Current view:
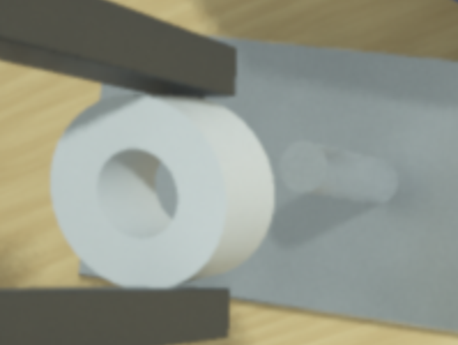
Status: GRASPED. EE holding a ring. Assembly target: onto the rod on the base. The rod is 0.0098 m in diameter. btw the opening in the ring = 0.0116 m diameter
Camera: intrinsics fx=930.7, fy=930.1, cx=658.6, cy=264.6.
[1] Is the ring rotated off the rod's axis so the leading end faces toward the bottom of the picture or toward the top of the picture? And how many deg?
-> Up, 9°

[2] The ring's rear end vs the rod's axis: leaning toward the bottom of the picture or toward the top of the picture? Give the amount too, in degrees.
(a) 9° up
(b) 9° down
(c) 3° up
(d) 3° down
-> b

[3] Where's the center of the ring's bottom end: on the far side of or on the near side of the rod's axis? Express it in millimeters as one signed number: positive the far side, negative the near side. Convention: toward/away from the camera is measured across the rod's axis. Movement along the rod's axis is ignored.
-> -10.9

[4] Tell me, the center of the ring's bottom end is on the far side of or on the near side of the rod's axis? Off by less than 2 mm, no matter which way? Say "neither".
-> Near side

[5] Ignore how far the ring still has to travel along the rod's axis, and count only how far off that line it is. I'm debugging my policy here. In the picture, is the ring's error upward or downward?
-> Downward
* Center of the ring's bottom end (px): (192, 187)
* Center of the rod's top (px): (303, 166)
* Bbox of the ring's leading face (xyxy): [112, 96, 275, 275]
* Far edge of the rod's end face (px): (279, 163)
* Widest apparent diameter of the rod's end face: 52 px
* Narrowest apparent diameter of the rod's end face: 47 px
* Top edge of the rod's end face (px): (307, 141)
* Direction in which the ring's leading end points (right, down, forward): [0.16, -0.15, 0.97]
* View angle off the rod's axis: 31°

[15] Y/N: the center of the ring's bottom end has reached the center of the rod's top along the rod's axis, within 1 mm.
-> No
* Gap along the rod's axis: 45.2 mm
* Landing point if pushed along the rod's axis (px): (351, 208)
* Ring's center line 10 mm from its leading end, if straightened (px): (141, 181)
